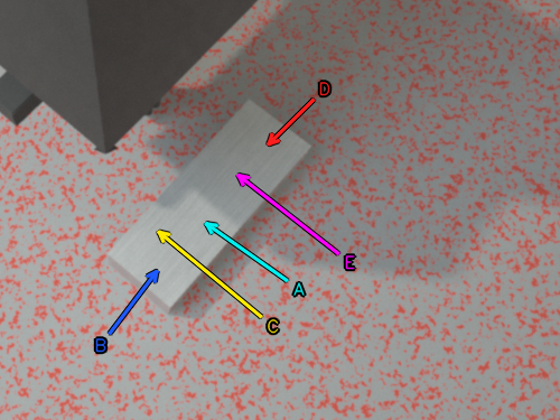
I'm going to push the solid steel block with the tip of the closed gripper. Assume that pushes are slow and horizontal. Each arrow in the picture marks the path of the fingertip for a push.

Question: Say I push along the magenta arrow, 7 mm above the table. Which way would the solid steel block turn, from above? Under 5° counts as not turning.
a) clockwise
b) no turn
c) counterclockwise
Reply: c
